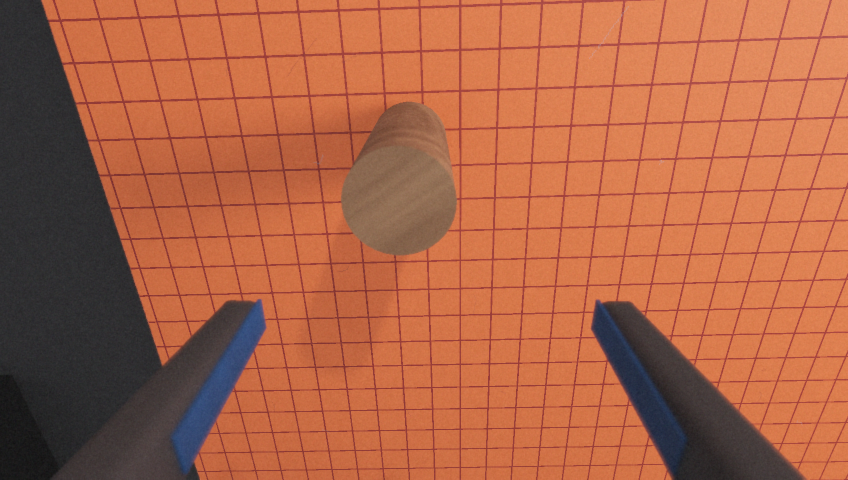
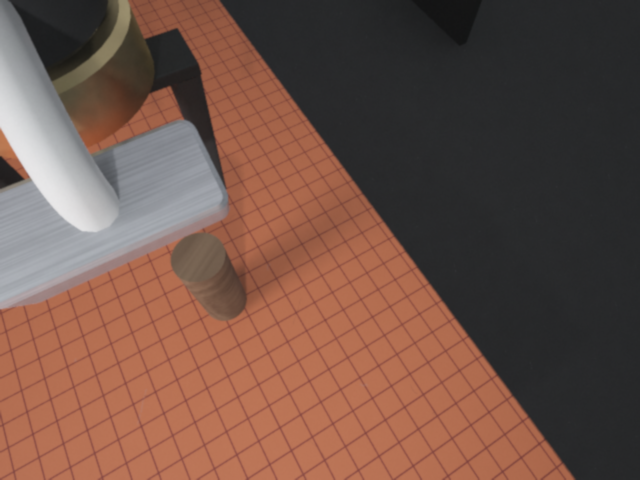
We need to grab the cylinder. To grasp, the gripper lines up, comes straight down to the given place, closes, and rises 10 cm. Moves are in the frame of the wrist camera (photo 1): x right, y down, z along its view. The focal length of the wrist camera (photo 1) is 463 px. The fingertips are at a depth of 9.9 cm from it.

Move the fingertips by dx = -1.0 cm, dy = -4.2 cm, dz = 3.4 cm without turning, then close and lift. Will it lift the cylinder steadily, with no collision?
No
